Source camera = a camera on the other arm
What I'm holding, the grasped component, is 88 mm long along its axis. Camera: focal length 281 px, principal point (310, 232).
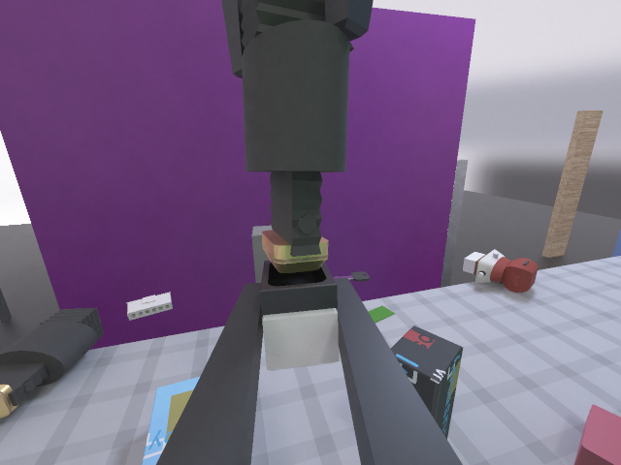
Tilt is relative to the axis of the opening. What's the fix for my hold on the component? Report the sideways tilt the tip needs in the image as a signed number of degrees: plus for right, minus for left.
3°
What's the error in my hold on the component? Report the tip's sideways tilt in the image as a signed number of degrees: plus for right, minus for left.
-3°
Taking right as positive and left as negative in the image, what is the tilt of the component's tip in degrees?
-3°
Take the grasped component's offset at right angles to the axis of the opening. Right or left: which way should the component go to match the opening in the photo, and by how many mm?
Right, 0.7 mm
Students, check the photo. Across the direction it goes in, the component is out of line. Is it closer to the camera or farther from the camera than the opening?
Farther
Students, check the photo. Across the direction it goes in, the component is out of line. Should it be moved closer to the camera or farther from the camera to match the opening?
Closer
